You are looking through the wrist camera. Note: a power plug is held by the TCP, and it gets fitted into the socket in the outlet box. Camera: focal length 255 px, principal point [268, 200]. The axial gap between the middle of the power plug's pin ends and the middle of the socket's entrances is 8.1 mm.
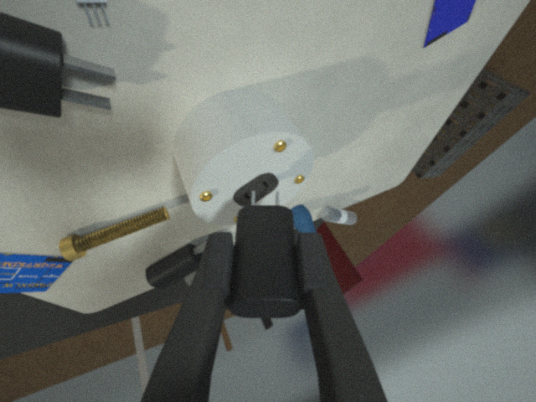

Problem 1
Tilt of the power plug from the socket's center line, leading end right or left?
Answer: right
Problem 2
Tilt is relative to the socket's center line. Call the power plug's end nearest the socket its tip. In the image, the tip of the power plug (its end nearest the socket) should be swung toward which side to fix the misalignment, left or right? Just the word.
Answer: left
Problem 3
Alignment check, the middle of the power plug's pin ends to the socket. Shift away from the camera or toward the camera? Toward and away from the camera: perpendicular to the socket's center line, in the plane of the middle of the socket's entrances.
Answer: away
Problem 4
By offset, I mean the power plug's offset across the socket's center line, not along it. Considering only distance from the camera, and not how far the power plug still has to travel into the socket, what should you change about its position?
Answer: Move it farther from the camera
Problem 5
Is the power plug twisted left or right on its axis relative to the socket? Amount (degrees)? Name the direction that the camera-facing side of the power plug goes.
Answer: right, 26°
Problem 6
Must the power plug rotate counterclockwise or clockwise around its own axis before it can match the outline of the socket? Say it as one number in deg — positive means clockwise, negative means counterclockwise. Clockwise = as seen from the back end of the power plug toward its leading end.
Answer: -26
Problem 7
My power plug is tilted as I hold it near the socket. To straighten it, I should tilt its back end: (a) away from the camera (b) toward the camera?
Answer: a
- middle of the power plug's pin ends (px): [265, 194]
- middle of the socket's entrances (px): [256, 190]
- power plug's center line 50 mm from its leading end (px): [265, 282]
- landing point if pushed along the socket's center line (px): [259, 184]
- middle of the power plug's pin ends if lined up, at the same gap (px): [262, 201]
